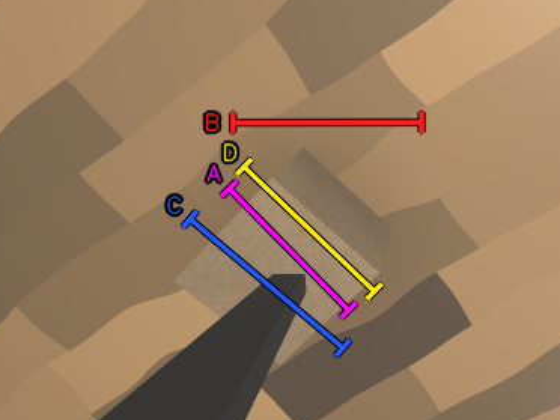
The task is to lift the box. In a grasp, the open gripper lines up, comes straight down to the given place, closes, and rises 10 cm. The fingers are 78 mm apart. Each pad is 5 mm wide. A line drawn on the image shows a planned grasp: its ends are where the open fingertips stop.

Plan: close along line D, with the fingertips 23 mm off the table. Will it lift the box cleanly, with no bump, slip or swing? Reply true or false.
true
